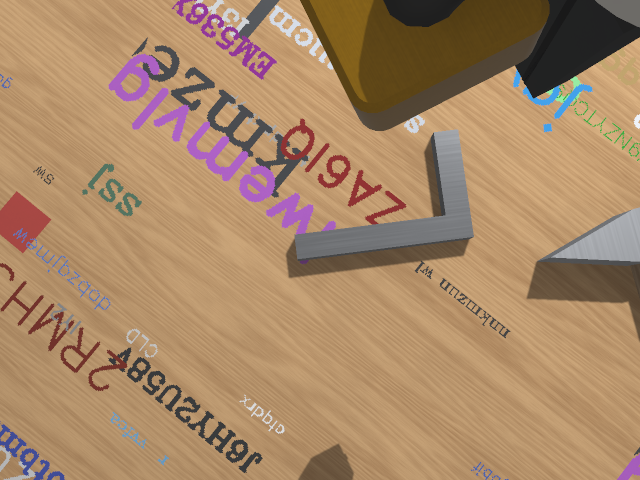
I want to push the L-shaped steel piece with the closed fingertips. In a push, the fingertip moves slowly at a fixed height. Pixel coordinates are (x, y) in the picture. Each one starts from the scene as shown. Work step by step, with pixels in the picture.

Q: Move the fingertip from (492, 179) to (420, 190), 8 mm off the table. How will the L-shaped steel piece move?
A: Center of mass: (404, 216)
Looking along the push, its line passes 14 mm right of the center of mass.
Pushing on the right turns it counterclockwise.
Answer: It slides, and turns counterclockwise by about 15° (seen from above).

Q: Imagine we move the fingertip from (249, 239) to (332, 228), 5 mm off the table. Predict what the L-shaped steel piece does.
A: Center of mass: (404, 216)
Looking along the push, its line passes 2 mm right of the center of mass.
That leaves almost no lever to turn it.
Answer: It slides along with almost no turn.
